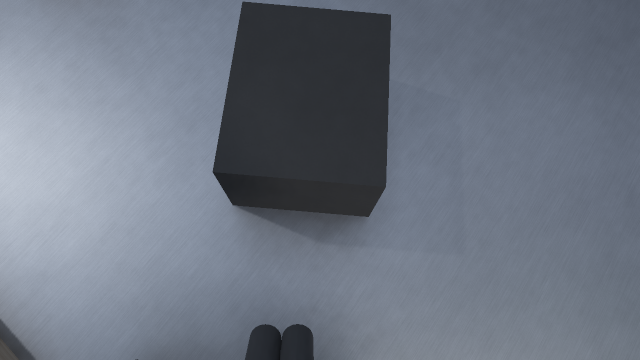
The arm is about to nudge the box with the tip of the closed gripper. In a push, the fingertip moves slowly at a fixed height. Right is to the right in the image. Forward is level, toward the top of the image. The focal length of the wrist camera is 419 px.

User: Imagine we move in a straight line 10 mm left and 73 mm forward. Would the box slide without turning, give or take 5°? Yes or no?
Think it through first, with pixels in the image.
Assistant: The push goes from [282, 340] to [262, 154].
In the image, it goes mostly up.
The center of mass is at [308, 114]. Projected to the push's height, it's at [308, 99].
The push's line passes left of the center of mass.
Pushing up, left of the center of mass, turns it clockwise.
Answer: No
